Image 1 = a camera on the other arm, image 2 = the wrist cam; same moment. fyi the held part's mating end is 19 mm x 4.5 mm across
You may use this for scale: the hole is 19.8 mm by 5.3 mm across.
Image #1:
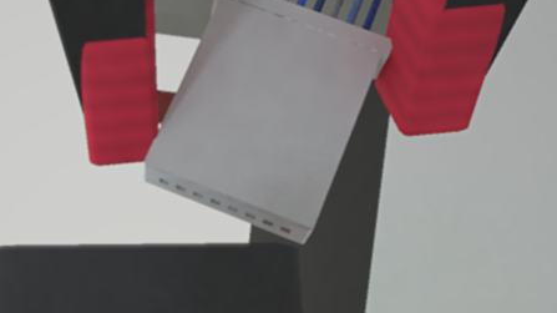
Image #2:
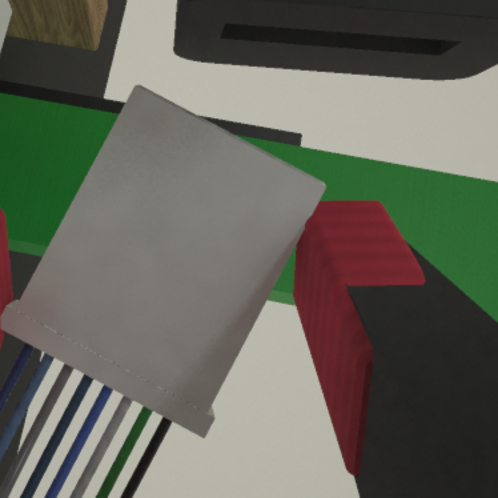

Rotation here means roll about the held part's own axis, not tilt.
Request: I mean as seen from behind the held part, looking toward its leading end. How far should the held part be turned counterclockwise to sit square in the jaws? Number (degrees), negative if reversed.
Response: -1
